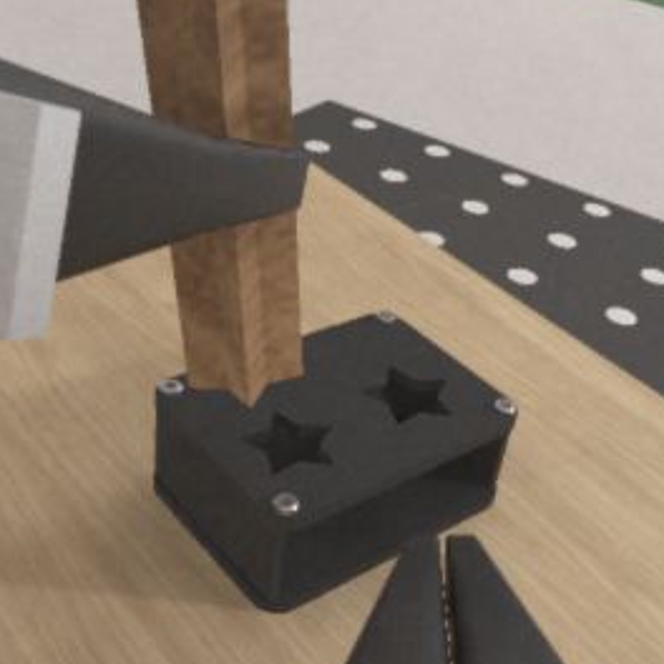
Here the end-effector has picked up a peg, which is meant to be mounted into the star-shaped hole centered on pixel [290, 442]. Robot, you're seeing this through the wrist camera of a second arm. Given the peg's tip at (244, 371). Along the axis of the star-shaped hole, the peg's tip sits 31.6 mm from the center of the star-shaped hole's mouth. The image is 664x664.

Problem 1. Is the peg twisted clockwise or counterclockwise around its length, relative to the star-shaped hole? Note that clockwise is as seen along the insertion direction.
counterclockwise
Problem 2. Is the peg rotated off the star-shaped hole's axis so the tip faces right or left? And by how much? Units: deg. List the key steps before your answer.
Tip at (244, 371)
50 mm back along its center line: (229, 195)
If it were straight, that would be at (259, 188)
The difference has a component of 29.0 px left
At about 4.63 px/mm, that's 29.0 / 4.63 = 6.3 mm
Its top leans asin(6.3 / 50) = 7° that way, so its tip points right
Answer: right, 7°
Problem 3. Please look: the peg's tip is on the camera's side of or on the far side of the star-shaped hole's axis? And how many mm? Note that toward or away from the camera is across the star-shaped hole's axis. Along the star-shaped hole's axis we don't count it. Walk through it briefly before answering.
Tip at (244, 371), star-shaped hole at (290, 442)
Gap along the axis ≈ 31.6 mm
Pushed straight in, it lands at (236, 468)
Its miss has a component of 30.7 px towards the camera
Scale that way ≈ 2.39 px/mm
Offset = 30.7 / 2.39 = 12.8 mm
Answer: camera's side, 12.8 mm
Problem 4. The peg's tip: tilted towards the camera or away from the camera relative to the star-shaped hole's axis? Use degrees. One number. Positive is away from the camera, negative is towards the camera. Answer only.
+5
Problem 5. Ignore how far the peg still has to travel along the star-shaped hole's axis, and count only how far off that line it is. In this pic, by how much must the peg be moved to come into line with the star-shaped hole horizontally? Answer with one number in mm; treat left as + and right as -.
-13.6 mm
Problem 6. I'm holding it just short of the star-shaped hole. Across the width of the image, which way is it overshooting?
To the left.
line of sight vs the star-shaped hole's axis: 51°
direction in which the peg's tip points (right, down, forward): [-0.03, 0.77, 0.63]
